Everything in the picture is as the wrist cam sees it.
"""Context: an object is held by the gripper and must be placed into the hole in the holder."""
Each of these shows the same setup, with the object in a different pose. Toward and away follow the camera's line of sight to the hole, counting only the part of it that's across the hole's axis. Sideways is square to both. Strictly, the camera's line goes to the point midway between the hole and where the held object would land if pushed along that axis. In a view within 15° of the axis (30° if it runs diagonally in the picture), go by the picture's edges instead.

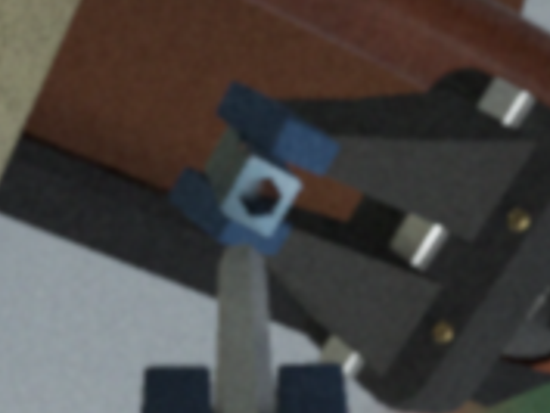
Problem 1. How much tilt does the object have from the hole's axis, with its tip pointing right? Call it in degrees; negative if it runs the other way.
7
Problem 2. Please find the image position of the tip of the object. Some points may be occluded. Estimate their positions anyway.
(241, 261)
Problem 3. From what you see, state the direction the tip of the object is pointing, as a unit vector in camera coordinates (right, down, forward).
[0.00, -0.40, 0.91]

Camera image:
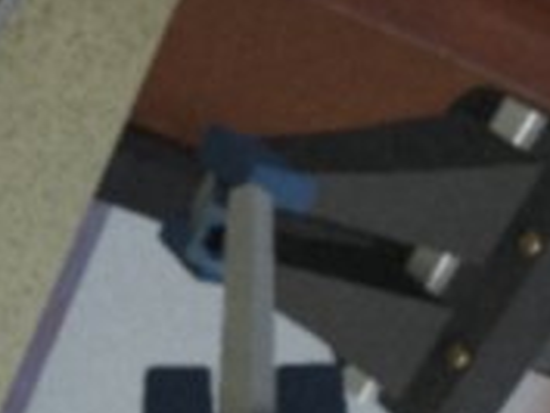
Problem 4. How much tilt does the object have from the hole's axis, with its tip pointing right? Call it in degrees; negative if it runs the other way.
1
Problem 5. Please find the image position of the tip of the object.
(249, 202)
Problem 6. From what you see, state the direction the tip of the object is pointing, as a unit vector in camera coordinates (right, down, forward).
[0.02, -0.57, 0.82]

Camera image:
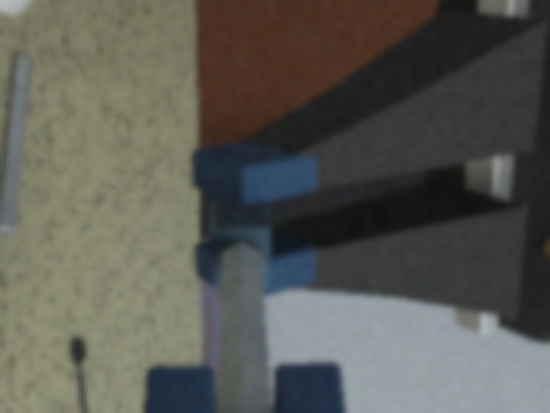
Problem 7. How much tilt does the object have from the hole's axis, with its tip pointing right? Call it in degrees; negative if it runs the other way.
0
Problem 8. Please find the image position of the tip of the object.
(241, 261)
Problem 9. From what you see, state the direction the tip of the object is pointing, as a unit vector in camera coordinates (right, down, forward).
[0.00, -0.40, 0.91]

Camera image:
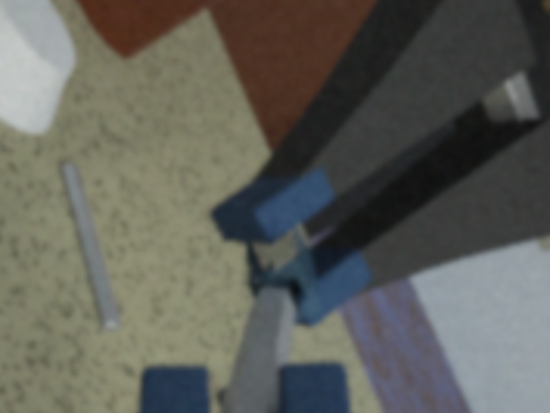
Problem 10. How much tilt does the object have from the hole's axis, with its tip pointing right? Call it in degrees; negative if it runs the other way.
4
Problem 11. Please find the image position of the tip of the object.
(273, 306)
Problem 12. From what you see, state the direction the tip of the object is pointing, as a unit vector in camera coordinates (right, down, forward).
[0.09, -0.27, 0.96]

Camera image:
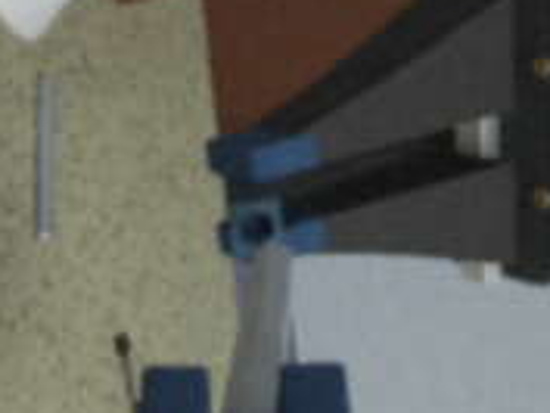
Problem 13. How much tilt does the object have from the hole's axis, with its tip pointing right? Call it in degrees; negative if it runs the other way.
5
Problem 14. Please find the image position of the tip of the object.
(274, 261)
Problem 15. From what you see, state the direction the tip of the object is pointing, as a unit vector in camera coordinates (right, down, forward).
[0.09, -0.41, 0.91]

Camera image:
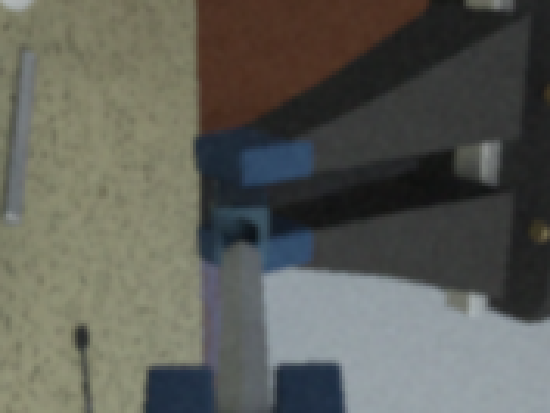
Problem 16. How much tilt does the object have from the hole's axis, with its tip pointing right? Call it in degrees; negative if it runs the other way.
0
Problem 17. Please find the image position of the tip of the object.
(241, 261)
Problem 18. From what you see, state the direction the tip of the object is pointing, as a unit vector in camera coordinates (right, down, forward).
[0.00, -0.40, 0.91]
